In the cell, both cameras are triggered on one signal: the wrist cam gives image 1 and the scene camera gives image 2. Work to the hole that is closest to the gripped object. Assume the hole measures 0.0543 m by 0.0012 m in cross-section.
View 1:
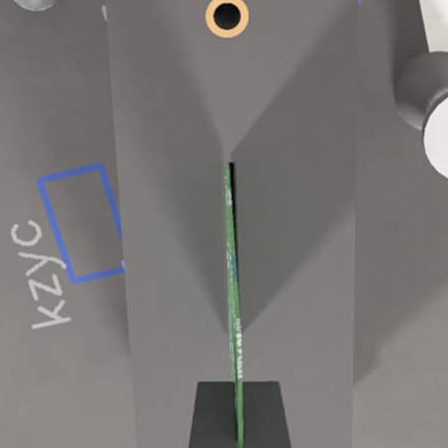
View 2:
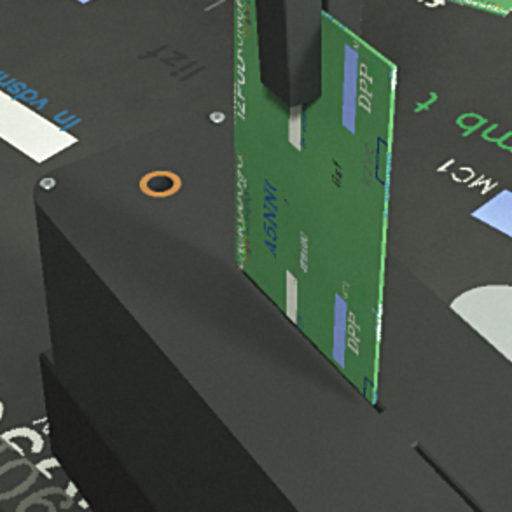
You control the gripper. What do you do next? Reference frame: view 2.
Move the gripped object 1.4 mm right. Then push it straight in.
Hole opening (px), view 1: (234, 257)
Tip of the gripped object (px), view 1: (229, 259)
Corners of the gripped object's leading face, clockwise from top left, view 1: (225, 169), (228, 169), (233, 343), (229, 343)
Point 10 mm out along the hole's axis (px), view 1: (234, 273)
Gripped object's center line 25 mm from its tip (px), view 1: (231, 303)
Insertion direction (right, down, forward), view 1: [0.06, -0.31, 0.95]
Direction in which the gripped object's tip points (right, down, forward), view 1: [0.04, -0.31, 0.95]
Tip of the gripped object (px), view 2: (301, 328)
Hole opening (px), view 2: (307, 335)
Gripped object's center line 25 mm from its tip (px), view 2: (303, 242)
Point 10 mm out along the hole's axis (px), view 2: (307, 301)
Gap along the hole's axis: 2.2 mm
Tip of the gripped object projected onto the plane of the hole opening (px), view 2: (301, 335)
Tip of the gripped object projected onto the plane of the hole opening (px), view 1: (229, 255)
